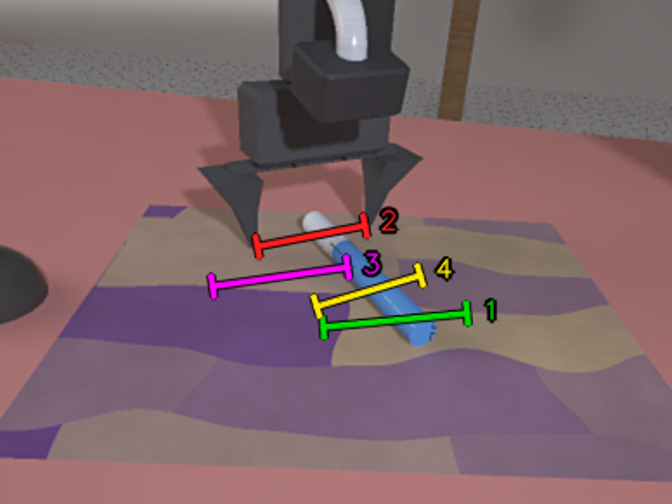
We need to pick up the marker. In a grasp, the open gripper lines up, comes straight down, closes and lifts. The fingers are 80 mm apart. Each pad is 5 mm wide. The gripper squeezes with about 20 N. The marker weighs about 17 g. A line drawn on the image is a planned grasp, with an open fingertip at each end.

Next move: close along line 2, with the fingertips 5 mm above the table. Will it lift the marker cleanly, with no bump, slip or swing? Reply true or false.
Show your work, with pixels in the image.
Open fingertips: (257, 246) and (365, 225)
Way in: clear.
The fingers overlap it by 11 mm from their tips.
Width at the pads: 15 mm
Once gripped, the pads press on it head-on.
Weight: about 17 g
Center of mass: (360, 269), 57 mm horizontally from the middle of where it's gripped
The pads can hold that.
Answer: true
